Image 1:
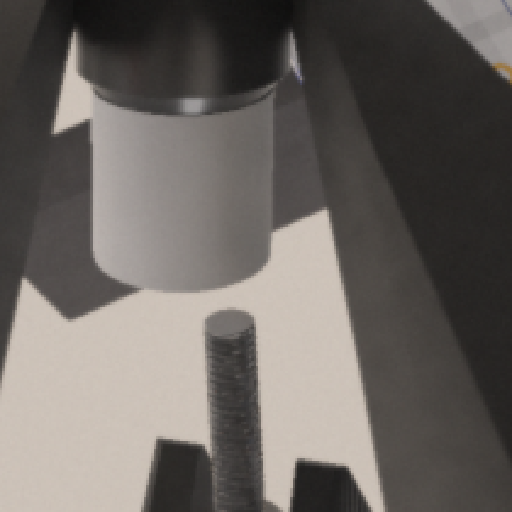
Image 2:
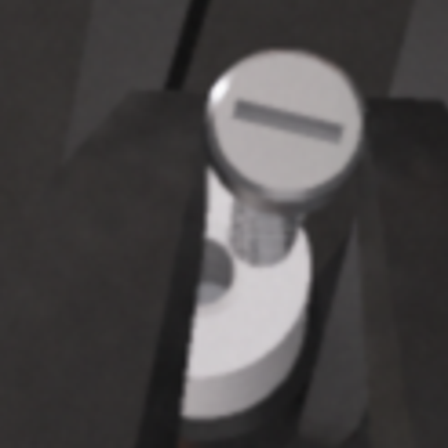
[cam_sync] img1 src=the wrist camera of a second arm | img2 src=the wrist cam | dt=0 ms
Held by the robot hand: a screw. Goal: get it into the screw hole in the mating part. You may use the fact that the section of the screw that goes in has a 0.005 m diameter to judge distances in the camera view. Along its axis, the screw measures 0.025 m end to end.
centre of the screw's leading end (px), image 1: (229, 321)
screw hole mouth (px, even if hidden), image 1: (182, 248)
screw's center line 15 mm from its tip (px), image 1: (237, 467)
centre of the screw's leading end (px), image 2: (261, 236)
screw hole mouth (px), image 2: (198, 266)
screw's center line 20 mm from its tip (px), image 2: (281, 148)
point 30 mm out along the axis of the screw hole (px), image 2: (182, 133)
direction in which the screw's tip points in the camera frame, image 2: [-0.10, 0.38, 0.92]
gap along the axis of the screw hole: 6.3 mm
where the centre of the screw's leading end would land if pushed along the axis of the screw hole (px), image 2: (261, 259)
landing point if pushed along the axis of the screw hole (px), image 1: (230, 257)

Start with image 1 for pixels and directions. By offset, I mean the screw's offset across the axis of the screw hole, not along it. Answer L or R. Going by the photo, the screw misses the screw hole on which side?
R

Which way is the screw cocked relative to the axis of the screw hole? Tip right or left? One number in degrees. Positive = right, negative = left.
-4

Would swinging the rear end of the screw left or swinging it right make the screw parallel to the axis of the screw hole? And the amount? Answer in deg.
left, 4°

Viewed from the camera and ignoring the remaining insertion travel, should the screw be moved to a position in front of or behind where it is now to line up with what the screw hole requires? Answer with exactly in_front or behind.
behind
